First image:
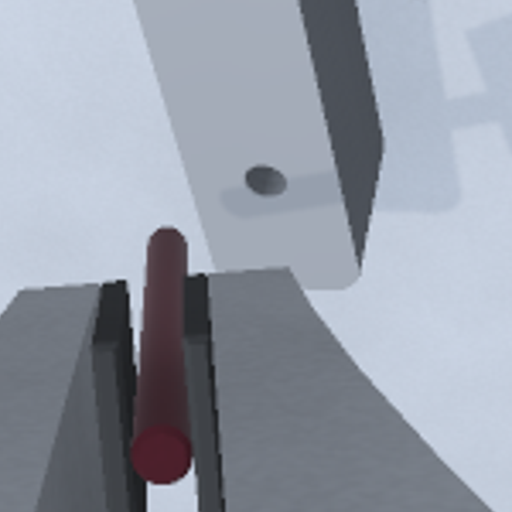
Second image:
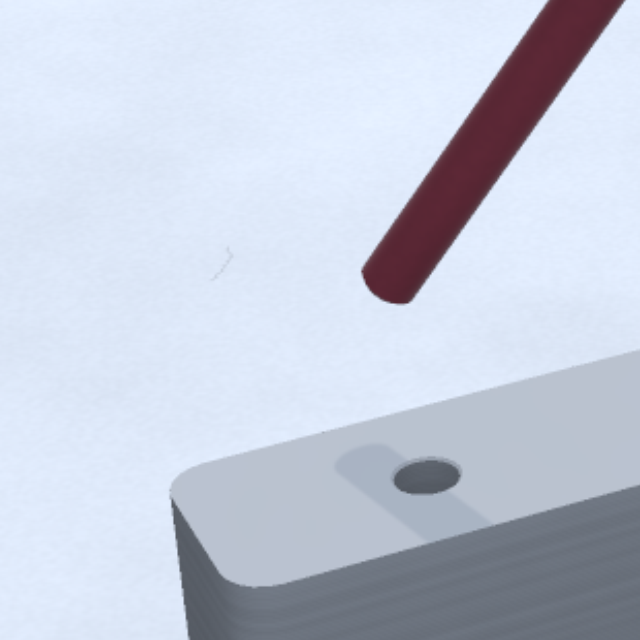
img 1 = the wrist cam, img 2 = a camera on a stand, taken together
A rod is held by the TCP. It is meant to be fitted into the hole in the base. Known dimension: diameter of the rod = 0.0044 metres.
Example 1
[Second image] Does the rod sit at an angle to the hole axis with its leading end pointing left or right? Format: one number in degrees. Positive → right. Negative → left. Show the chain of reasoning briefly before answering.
Leading end at (385, 287)
20 mm back along its center line: (519, 96)
If it were straight, that would be at (363, 43)
The difference has a component of 150.8 px right
At about 14.07 px/mm, that's 150.8 / 14.07 = 10.7 mm
Its rear end leans asin(10.7 / 20) = 32° that way, so its leading end points left
Answer: -32

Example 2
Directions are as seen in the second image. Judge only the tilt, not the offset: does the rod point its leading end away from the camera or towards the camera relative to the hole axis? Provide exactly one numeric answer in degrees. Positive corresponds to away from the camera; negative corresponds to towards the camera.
12

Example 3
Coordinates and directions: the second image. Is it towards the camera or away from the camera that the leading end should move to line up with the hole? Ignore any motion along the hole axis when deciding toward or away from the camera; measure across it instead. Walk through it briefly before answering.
The second image: leading end at (385, 287), hole at (426, 475)
The first image: leading end at (167, 245), hole at (266, 182)
Let g be the gap along the axis, d the offset away from the second image's camera, and s the offset to the right in the second image
s ≈ -1.8 mm
In the second image it looks 14.3 mm out along the axis: 0.85 g + 0.53 d = 14.3
In the first image it looks -8.6 mm across the axis (right is positive): -1.0 d - 0.09 s = -8.6
Solving: g = 11.4 mm, d = 8.8 mm
Answer: Towards
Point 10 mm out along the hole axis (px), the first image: (248, 244)
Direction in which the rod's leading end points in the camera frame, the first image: [0.02, -0.08, 1.00]
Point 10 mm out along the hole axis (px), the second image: (416, 358)
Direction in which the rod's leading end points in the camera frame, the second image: [-0.56, 0.69, 0.46]
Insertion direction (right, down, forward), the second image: [0.00, 0.88, 0.48]
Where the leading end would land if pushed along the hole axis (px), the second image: (396, 417)
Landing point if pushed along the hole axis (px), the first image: (191, 176)
